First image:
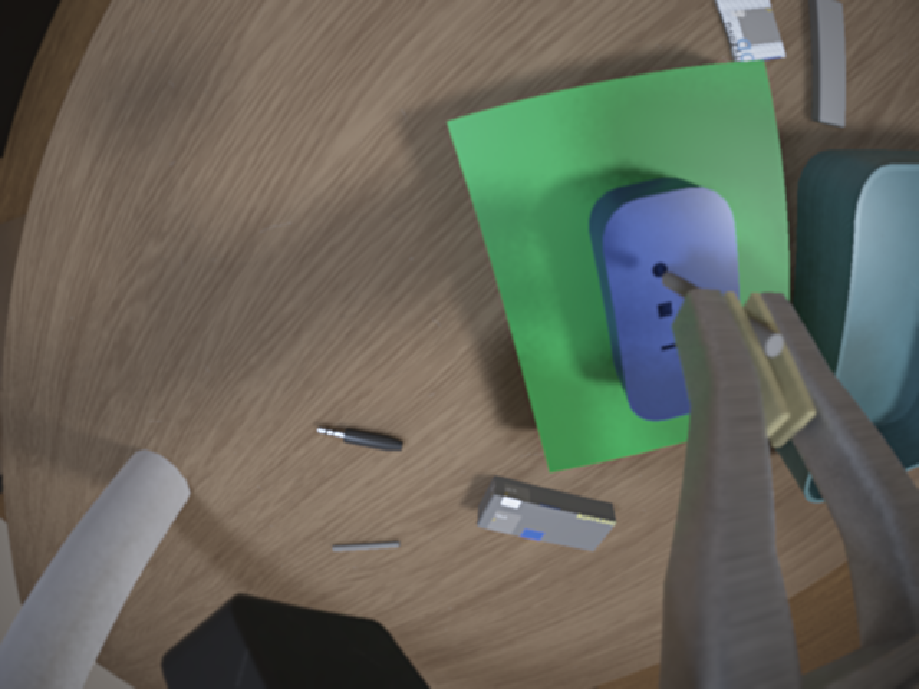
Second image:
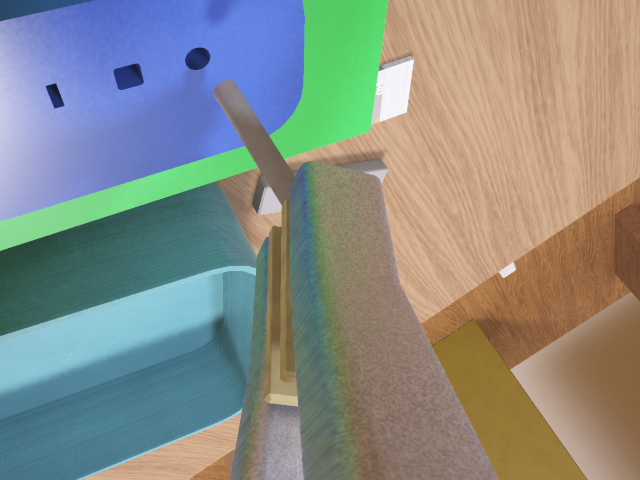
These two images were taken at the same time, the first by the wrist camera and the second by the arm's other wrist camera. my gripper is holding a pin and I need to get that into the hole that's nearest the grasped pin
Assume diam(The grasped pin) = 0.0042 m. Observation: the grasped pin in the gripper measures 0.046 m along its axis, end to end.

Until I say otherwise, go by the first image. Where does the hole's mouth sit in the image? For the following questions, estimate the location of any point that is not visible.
(660, 270)
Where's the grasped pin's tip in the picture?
(668, 279)
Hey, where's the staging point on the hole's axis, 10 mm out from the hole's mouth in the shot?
(671, 282)
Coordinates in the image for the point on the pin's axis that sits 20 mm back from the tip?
(706, 302)
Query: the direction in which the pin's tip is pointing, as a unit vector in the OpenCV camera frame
[0.00, -0.36, 0.93]
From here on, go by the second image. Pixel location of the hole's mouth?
(197, 58)
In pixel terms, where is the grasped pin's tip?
(224, 89)
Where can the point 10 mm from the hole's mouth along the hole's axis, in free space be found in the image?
(217, 93)
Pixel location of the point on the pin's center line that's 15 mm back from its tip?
(265, 153)
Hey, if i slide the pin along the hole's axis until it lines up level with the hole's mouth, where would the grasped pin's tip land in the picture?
(203, 53)
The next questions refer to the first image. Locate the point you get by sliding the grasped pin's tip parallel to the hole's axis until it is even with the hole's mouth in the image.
(656, 266)
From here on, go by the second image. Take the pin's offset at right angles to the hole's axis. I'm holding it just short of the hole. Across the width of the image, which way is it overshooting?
To the right.
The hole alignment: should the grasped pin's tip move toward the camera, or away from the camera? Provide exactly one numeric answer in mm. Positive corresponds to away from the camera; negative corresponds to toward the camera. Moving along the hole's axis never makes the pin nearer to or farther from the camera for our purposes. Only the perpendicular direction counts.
+0.4
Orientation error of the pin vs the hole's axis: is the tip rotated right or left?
Left
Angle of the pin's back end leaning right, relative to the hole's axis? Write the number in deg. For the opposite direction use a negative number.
+1.5
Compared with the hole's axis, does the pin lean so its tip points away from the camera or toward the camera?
Toward
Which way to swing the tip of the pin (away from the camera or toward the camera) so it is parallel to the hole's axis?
Away
